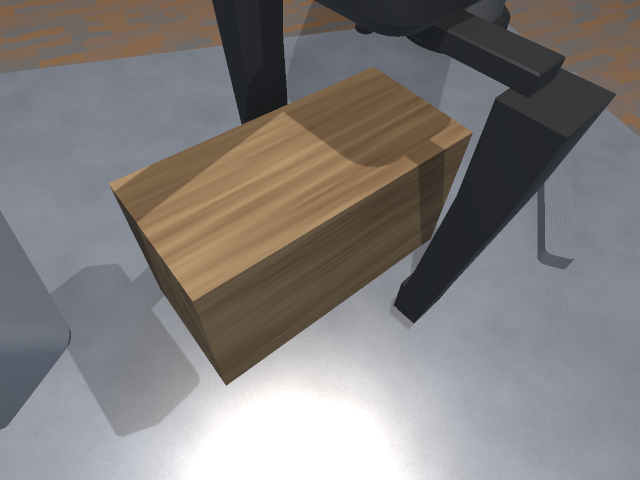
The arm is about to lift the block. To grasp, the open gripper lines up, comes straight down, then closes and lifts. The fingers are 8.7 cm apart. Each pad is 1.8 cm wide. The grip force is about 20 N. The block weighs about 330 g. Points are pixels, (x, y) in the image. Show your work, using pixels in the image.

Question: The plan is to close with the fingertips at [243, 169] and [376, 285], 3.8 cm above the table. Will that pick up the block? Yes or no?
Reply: Way in: clear.
The fingers overlap it by 3.5 cm from their tips.
Width at the pads: 6.0 cm
Once gripped, the pads press on it head-on.
Weight: about 330 g
Center of mass: [303, 217], 0.3 cm horizontally from the middle of where it's gripped
The pads can hold that.
Answer: Yes
